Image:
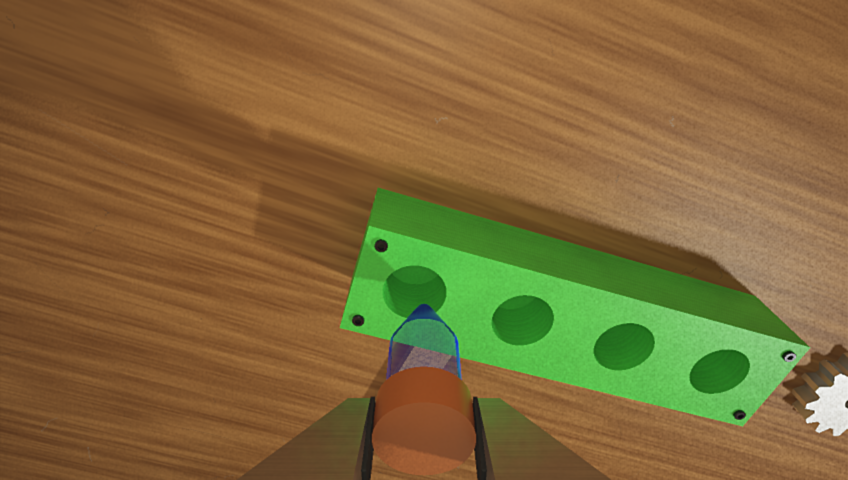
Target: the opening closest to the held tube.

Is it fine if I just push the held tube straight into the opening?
Not yet. Move the held tube 3.2 mm left. Then slide it straight in.
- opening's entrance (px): (414, 293)
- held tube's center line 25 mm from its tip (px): (423, 363)
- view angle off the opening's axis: 34°
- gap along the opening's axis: 9.9 mm
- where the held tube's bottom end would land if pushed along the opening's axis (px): (423, 292)
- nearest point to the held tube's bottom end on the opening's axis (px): (414, 310)
